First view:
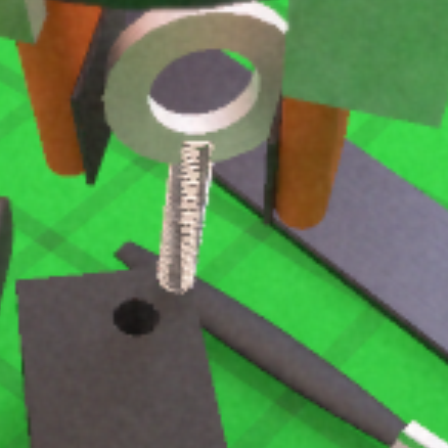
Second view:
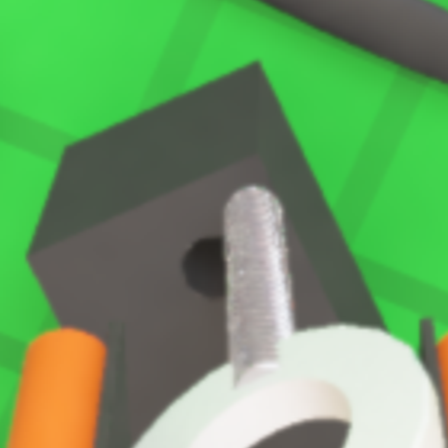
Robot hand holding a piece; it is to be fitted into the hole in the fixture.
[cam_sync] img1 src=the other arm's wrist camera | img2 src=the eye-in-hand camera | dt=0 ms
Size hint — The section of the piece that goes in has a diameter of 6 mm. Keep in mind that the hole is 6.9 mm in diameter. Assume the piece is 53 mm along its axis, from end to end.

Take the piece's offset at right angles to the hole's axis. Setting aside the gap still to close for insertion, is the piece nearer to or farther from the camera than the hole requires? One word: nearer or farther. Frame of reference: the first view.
farther
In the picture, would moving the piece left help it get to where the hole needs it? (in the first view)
Yes
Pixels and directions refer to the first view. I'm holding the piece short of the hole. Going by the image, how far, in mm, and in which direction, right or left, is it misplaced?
5.7 mm, right
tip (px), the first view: (175, 279)
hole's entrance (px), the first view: (136, 316)
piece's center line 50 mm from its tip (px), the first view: (210, 23)
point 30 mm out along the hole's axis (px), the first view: (140, 177)
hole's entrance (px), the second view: (214, 268)
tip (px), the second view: (252, 212)
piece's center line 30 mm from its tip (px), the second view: (265, 388)
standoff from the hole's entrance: 2.2 mm
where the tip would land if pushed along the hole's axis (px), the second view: (253, 202)
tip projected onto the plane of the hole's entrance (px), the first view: (174, 288)
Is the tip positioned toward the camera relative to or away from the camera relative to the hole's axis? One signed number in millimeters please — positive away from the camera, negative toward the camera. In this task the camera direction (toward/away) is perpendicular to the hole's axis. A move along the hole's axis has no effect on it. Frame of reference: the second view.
-7.5
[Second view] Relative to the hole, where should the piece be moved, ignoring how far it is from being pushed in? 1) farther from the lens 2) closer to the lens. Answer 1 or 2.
1
